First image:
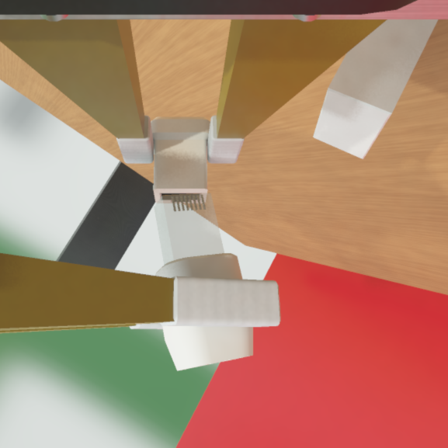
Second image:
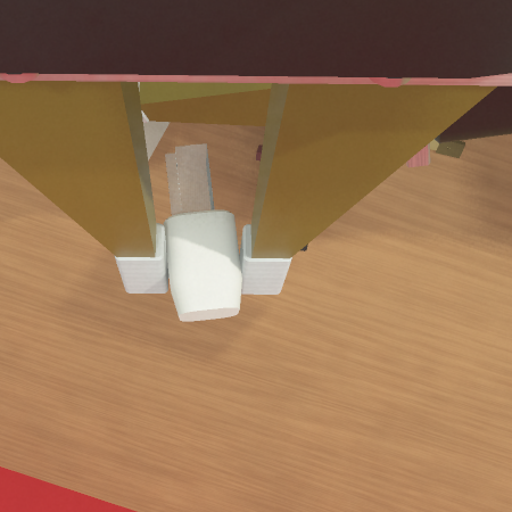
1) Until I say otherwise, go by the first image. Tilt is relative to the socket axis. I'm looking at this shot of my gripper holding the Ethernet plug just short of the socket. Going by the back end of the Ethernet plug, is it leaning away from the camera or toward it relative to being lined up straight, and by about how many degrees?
Toward the camera, 4°

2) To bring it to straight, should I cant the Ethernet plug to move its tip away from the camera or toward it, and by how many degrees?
Tip toward the camera, 4°

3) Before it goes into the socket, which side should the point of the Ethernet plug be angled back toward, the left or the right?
It should be angled back toward the right.

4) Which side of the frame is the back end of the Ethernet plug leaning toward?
Right

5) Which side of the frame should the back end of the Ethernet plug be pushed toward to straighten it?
Left

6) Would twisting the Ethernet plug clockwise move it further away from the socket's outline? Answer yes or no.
Yes

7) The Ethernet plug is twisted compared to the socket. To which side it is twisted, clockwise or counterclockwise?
Clockwise

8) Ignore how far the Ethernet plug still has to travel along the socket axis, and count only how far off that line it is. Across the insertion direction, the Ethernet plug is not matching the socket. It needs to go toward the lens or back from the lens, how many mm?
Back from the lens, 38 mm.

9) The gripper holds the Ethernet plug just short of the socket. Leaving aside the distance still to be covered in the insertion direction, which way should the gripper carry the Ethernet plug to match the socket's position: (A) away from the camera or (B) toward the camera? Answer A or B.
A

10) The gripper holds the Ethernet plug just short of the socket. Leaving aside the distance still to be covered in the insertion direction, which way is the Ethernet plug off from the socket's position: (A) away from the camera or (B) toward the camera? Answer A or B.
B
